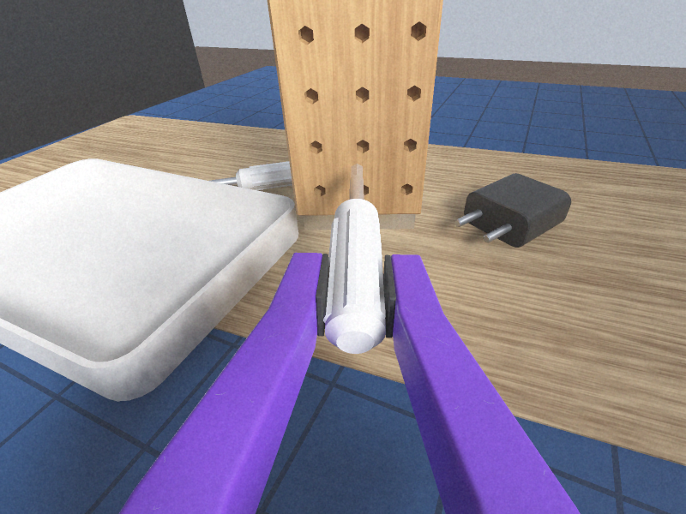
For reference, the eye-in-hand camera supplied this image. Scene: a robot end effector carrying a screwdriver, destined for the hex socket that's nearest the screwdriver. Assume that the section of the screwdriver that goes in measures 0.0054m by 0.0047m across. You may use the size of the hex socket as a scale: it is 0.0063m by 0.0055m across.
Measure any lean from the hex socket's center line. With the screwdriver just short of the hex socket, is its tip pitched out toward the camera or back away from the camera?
Out toward the camera

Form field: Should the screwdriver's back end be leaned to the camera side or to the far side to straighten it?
The back end should be leaned 3° to the camera side.

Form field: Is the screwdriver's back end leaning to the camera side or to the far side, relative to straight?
The back end leans 3° to the far side.

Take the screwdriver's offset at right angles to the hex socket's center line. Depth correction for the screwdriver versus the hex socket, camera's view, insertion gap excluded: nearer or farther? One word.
nearer

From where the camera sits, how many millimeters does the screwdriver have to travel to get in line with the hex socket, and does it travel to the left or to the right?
2.5 mm, to the right

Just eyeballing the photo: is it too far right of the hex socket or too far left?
It's too far left.
